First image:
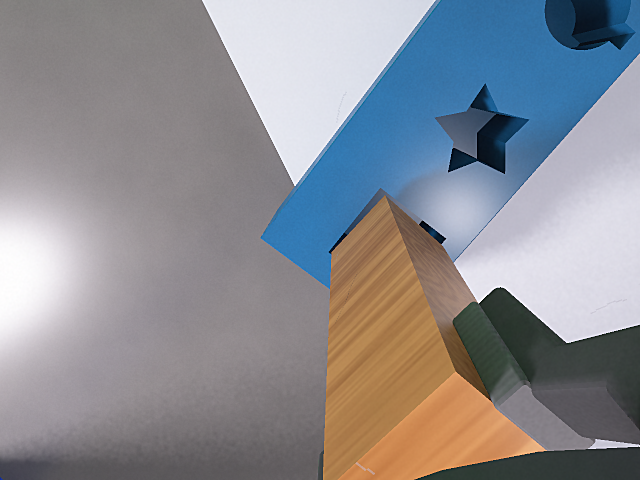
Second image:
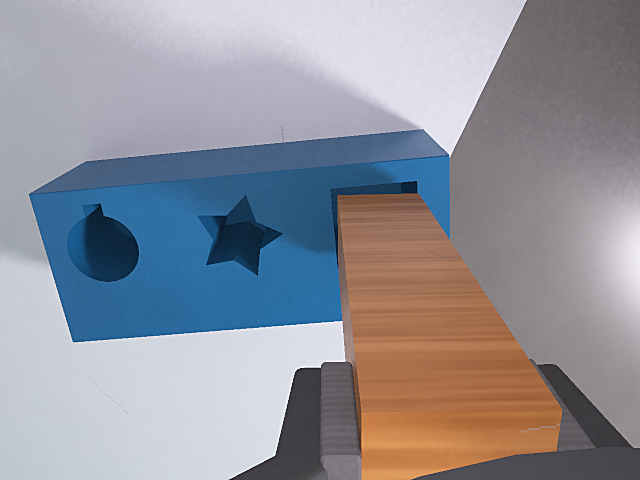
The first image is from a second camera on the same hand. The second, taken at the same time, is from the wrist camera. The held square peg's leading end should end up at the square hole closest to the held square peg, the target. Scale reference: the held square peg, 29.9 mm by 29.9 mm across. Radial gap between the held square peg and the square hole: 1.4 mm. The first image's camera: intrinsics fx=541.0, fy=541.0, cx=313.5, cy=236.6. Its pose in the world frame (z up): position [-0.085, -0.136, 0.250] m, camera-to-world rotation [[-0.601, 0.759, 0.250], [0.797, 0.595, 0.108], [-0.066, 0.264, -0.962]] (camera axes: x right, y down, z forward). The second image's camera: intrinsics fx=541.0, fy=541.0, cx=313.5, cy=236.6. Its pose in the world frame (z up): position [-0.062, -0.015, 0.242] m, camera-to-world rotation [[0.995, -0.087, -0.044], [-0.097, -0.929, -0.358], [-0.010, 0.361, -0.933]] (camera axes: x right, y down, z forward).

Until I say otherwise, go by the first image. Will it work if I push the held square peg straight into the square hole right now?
No. Twist the held square peg 4° counterclockwise, as seen from its rear end. Then slide it straight in.
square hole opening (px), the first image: (386,245)
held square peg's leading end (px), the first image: (386,249)
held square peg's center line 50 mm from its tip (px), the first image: (401,301)
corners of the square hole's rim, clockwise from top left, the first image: (380,187), (446,238), (392,300), (328,252)
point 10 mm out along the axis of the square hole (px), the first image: (388,252)
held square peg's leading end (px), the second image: (377,232)
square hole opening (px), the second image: (376,225)
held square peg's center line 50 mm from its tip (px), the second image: (394,288)
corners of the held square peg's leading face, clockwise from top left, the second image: (337,195), (418,193), (415,268), (338,270)
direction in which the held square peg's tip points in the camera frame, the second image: [0.01, -0.33, 0.94]
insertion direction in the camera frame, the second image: [0.01, -0.36, 0.93]
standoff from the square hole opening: 0.65 cm
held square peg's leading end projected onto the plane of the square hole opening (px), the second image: (375,226)
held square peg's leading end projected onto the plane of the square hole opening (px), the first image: (385,244)
